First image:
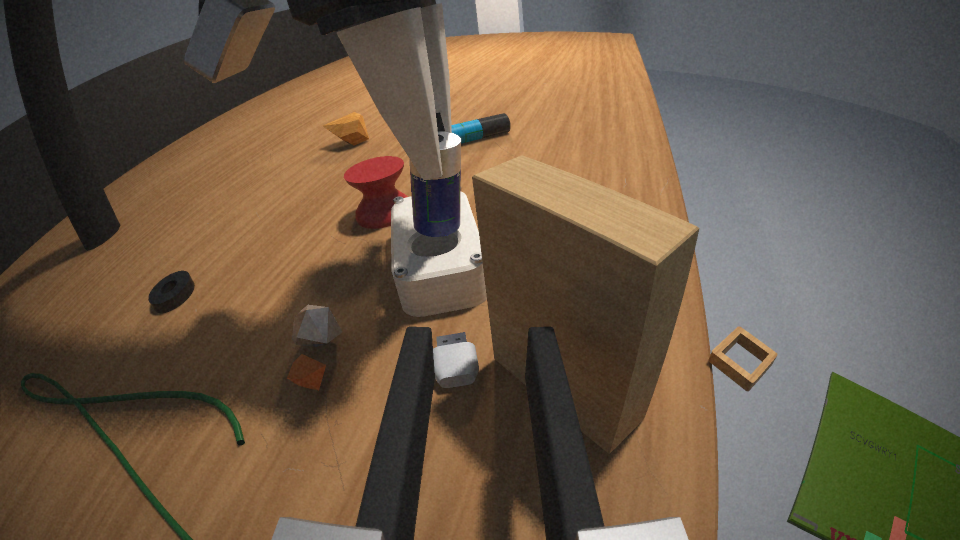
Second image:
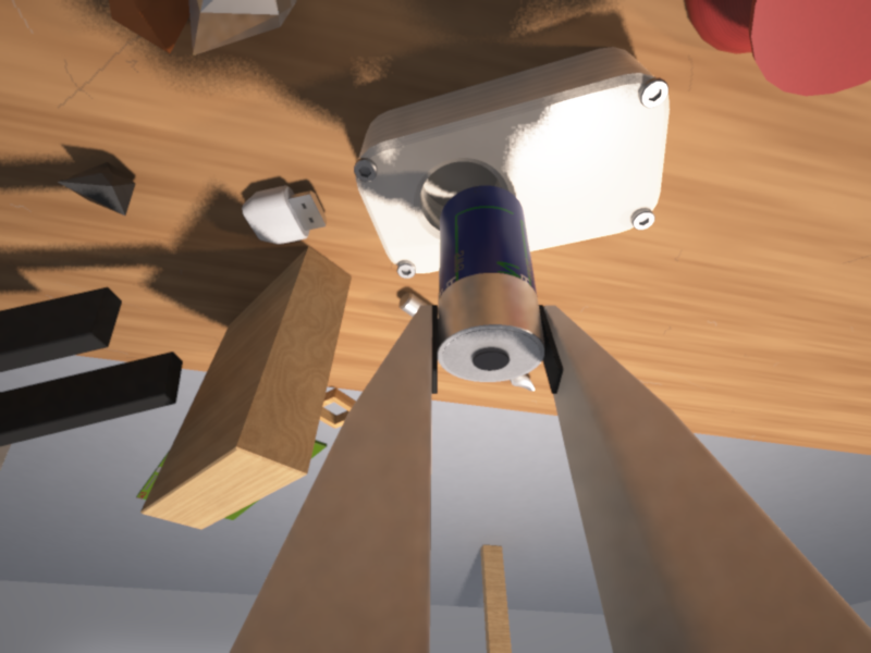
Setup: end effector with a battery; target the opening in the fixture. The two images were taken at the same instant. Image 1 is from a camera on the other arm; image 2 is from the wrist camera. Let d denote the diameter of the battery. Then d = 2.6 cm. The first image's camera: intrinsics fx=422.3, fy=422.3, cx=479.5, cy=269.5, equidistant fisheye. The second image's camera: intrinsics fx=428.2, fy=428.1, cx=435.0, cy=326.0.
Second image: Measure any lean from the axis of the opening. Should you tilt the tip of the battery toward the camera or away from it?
away
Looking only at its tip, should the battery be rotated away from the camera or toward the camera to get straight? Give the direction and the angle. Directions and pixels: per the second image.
Away from the camera, 8°
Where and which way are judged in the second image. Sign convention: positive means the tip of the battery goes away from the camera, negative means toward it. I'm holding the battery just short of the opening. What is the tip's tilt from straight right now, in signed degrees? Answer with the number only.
-8
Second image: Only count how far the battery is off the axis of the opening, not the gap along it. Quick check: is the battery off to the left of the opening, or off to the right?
It's off to the right.
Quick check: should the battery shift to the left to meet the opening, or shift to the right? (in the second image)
It should shift to the left.
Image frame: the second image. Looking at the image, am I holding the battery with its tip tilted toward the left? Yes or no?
No
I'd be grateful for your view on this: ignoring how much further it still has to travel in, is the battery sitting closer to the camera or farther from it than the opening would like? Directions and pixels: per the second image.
farther
